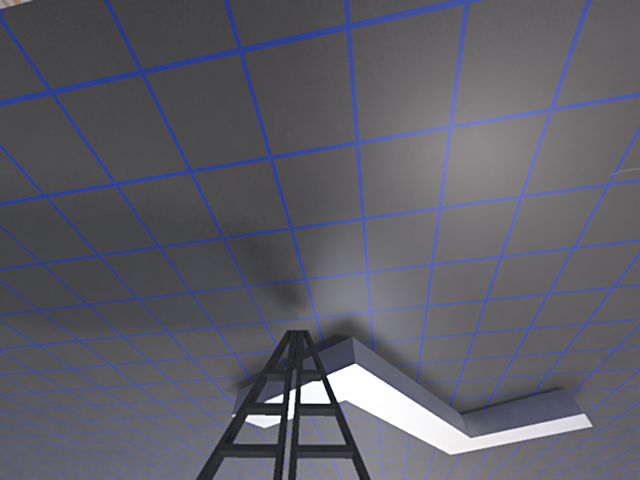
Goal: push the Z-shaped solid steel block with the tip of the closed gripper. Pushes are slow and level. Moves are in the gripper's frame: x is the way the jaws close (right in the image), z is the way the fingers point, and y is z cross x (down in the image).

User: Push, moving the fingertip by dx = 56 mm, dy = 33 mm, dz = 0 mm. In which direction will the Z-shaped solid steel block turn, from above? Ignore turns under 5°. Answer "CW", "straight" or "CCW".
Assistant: CW
